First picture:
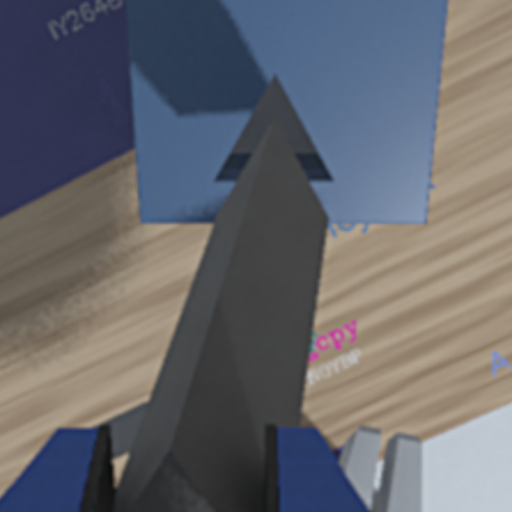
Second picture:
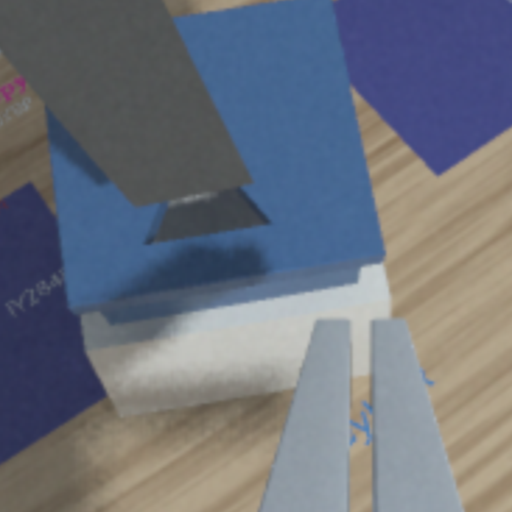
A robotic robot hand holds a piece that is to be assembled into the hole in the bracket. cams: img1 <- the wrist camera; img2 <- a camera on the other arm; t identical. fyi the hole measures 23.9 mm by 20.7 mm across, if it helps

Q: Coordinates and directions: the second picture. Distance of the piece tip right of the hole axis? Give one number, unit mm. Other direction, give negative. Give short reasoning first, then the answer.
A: Tip at (189, 162), hole at (201, 199)
Gap along the axis ≈ 20.4 mm
Pushed straight in, it lands at (199, 199)
Its miss has a component of 2.7 px left
Scale that way ≈ 5.48 px/mm
Offset = 2.7 / 5.48 = 0.5 mm
Final answer: -0.5

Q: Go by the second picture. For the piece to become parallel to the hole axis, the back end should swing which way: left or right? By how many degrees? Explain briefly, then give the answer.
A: Tip at (189, 162)
50 mm back along its center line: (111, 41)
If it were straight, that would be at (154, 33)
The difference has a component of 43.0 px left
At about 7.83 px/mm, that's 43.0 / 7.83 = 5.5 mm
Its back end leans asin(5.5 / 50) = 6° that way, so its tip points right
Final answer: 6 deg right

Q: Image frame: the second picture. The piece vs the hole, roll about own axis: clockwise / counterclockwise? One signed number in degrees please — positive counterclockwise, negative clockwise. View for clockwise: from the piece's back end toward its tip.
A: 0

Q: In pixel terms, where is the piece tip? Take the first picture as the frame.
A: (273, 184)

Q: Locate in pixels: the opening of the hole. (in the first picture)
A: (274, 146)

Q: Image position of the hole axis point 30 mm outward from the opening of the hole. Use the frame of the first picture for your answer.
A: (277, 203)

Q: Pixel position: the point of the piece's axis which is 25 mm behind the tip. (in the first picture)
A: (258, 238)

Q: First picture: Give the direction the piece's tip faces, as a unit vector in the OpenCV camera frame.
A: [0.11, -0.58, 0.81]

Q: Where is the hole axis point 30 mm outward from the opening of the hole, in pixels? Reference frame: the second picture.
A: (186, 142)

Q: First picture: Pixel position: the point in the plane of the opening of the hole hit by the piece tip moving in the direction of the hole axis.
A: (271, 146)

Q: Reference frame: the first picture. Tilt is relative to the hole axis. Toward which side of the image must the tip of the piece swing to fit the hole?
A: Left

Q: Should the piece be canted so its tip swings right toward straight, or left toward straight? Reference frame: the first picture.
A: Left
